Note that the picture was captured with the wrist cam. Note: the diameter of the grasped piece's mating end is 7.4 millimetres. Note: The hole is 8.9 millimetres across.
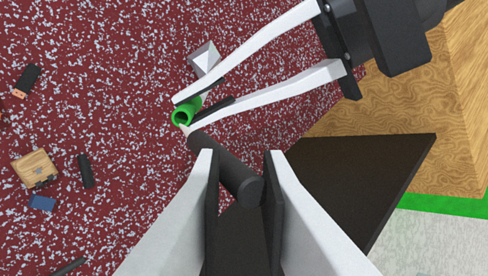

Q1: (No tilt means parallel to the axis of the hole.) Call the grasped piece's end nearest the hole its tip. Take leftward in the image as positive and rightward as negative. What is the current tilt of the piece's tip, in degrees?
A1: 21°
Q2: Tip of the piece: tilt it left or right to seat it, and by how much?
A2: Right by 21°
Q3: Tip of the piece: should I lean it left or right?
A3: Right.
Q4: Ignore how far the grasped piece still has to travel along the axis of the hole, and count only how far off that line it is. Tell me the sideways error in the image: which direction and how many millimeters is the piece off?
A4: Right, 1.6 mm
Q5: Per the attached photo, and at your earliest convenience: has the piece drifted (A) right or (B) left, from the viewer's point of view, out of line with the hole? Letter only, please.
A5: A
